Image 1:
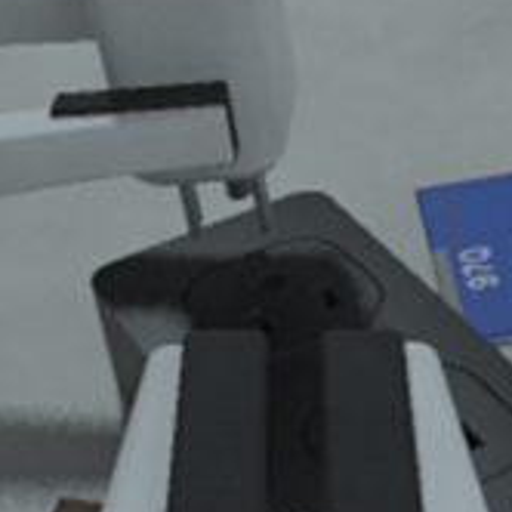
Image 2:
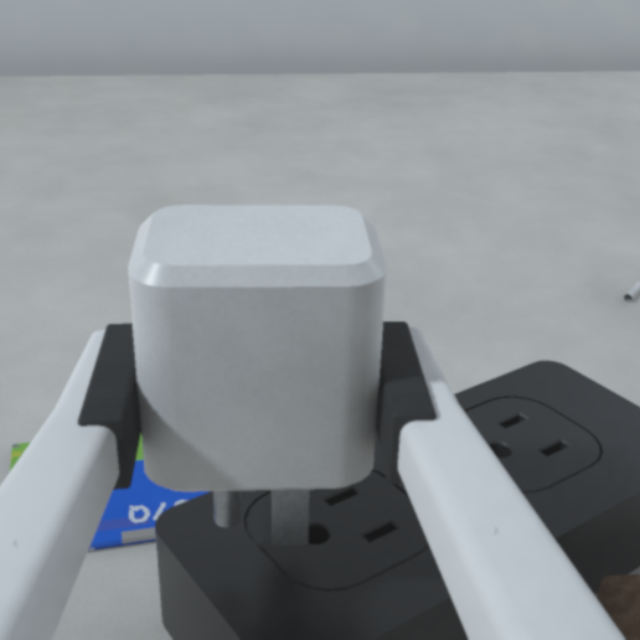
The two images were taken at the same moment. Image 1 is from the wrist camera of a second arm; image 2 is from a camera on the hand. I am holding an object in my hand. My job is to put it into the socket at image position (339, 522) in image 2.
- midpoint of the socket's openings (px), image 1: (282, 295)
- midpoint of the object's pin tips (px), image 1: (235, 212)
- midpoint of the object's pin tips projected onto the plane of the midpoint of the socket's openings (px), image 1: (243, 251)
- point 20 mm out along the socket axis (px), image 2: (343, 438)
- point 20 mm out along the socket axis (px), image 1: (264, 199)
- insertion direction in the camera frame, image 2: [-0.03, 0.89, 0.46]
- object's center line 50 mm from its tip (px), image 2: (258, 271)
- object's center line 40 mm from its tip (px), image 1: (192, 12)
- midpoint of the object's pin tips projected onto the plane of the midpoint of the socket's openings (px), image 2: (260, 556)
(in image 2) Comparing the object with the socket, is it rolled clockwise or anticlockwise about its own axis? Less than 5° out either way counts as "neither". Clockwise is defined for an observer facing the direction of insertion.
clockwise
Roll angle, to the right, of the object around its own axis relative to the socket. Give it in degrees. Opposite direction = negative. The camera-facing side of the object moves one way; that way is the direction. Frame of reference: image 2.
-32
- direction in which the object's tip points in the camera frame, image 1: [0.13, 0.82, 0.56]
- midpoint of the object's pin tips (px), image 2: (260, 520)
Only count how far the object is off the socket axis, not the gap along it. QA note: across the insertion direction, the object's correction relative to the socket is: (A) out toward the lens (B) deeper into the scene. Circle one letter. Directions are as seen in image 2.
B
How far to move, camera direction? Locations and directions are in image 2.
9.8 mm away from the camera.
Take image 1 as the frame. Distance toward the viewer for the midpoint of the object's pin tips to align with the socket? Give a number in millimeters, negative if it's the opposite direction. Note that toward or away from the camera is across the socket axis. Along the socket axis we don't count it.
17.1
